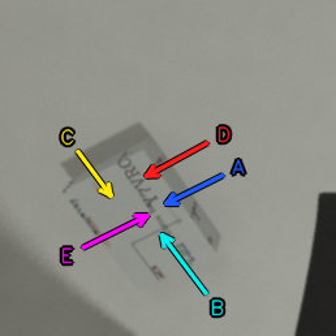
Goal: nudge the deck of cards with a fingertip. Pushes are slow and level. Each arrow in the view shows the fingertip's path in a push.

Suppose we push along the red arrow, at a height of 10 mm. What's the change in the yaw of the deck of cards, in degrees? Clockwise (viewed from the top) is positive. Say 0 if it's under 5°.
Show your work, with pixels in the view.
The push goes from (206, 143) to (146, 175).
In the view, it goes mostly left.
The center of mass is at (145, 214).
The push's line passes above the center of mass.
Pushing left, above the center of mass, turns it counterclockwise.
Answer: -17
